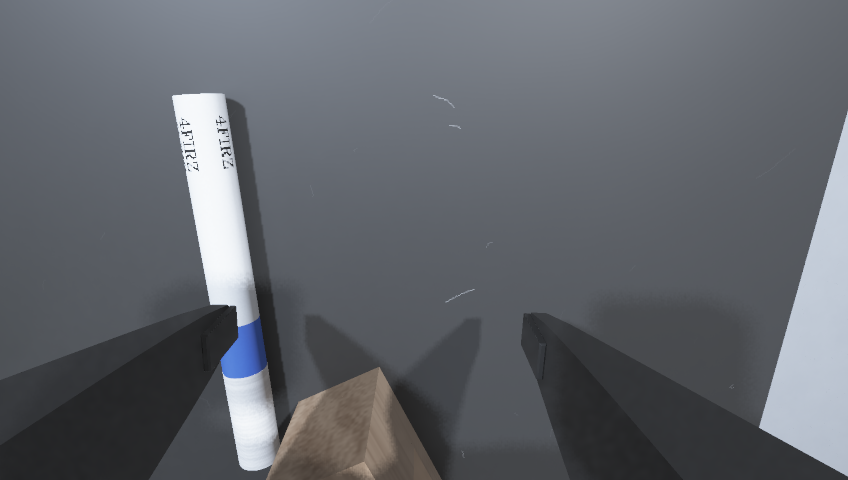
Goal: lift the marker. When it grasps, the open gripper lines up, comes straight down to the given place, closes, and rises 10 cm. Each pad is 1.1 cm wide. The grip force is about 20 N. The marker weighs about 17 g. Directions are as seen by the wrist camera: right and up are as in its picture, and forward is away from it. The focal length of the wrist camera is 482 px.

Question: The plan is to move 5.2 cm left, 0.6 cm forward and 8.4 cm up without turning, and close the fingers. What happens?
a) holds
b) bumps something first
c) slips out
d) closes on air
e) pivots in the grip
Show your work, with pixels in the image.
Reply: Open fingertips: [80, 53] and [354, 63]
Their height above the table: 1.0 cm
Way in: clear.
Between the pads: nothing. They close 0.5 cm to the side of it.
Answer: d

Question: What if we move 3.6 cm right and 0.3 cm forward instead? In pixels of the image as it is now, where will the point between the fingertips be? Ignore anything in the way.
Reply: [496, 323]

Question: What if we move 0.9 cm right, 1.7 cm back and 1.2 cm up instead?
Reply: [407, 293]
